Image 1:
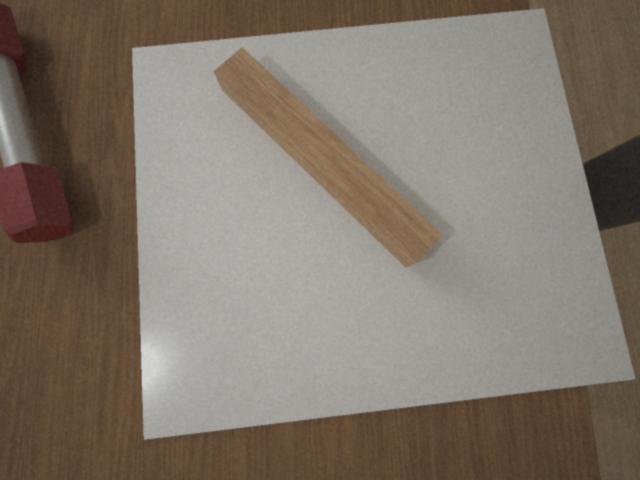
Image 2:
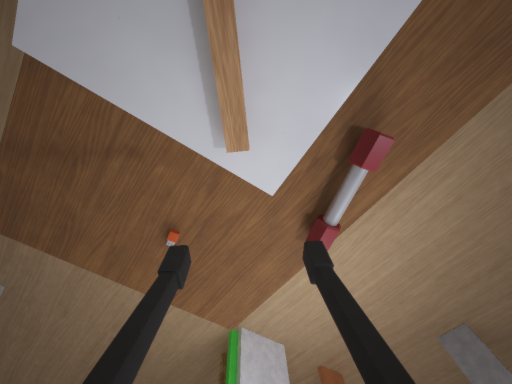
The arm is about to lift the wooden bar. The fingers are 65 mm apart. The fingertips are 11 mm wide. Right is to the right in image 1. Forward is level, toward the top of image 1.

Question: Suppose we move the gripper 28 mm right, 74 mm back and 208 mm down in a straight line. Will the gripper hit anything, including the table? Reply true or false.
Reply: true
